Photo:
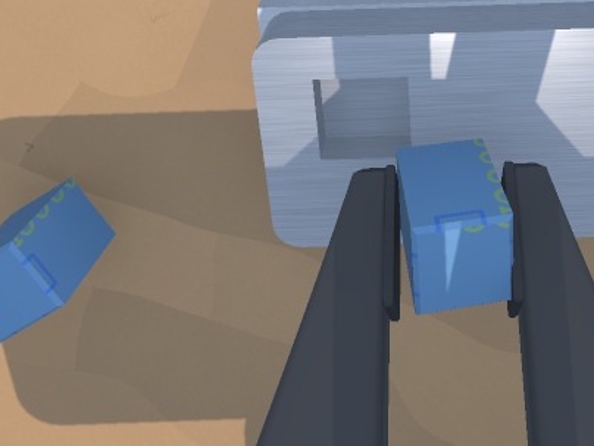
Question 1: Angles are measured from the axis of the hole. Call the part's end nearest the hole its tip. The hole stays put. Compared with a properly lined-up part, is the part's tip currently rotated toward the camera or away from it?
The tip is rotated 5° away from the camera.

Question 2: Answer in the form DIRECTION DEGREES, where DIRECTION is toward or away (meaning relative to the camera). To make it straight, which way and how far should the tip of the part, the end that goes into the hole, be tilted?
toward 5

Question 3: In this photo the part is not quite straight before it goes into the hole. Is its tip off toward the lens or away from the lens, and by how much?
Away from the lens, 5°

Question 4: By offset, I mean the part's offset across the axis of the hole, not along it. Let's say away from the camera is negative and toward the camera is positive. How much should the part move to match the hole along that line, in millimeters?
+6.3 mm

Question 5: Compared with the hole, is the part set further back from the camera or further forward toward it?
Further back

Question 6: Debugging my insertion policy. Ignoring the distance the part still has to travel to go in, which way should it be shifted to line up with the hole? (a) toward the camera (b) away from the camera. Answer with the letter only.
a

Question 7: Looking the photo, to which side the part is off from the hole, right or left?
Right

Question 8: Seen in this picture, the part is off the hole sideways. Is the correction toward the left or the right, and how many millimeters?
Toward the left, 13.5 mm

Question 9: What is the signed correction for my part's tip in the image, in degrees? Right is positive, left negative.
9°
